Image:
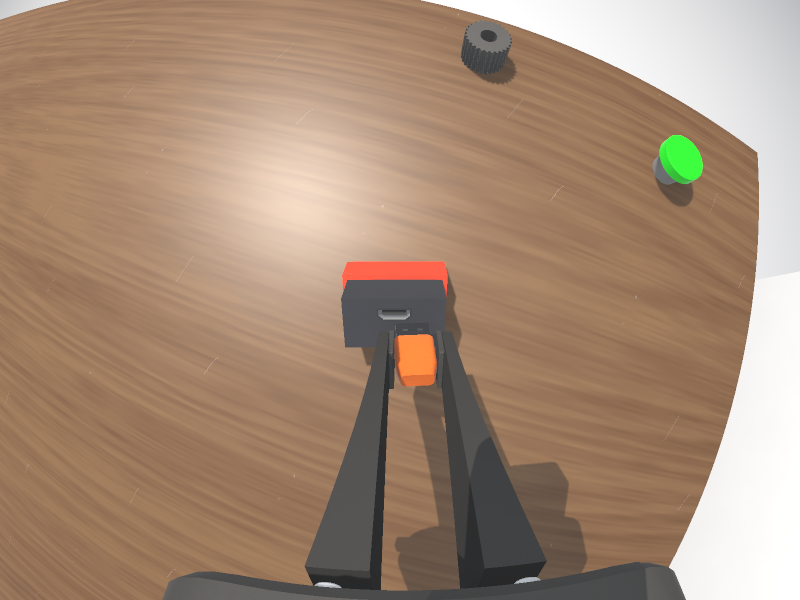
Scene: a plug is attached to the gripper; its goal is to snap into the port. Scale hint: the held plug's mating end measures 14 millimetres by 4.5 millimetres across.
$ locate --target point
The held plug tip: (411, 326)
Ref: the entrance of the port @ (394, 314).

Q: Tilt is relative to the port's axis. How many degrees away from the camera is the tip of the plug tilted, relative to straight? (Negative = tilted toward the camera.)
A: -13°
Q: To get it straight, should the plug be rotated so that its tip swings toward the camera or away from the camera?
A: Away from the camera
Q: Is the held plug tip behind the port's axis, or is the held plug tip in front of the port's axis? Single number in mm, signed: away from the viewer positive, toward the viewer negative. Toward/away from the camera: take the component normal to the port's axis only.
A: 1.7
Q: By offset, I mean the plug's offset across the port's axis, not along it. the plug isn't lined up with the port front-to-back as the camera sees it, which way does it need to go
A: forward, toward the camera
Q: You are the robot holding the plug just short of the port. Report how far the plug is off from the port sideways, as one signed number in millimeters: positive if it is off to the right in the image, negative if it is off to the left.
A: +7.8 mm
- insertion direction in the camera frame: [0.00, -0.44, 0.90]
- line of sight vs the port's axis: 28°
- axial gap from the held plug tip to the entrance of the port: 7.8 mm
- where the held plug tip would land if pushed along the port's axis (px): (411, 318)
